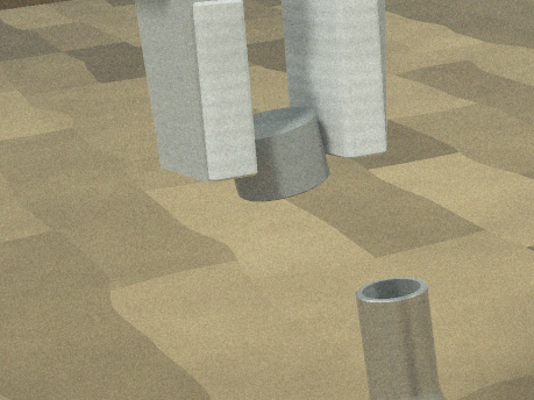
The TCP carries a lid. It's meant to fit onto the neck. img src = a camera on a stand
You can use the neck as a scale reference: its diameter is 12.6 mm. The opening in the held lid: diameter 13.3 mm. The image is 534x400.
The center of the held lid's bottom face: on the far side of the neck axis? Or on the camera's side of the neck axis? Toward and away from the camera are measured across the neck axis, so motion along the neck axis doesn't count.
Far side
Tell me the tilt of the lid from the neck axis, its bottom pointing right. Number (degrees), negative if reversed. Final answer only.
6
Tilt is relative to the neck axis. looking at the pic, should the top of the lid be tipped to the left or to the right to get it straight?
right
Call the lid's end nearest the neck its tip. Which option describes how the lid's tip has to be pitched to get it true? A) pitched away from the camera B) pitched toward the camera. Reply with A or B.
B
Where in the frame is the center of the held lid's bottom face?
[284, 183]
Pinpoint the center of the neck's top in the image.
[391, 288]
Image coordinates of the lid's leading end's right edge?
[330, 173]
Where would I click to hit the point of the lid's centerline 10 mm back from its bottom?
[271, 135]
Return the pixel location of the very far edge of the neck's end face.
[388, 277]
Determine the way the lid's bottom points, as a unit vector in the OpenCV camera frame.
[0.17, 0.90, 0.41]
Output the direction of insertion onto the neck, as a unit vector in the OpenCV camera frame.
[0.08, 0.94, 0.33]
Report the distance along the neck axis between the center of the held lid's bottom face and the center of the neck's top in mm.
12.6 mm
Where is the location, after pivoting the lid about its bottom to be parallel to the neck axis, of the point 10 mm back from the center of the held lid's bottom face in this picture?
[277, 133]
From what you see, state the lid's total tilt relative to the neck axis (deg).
8°
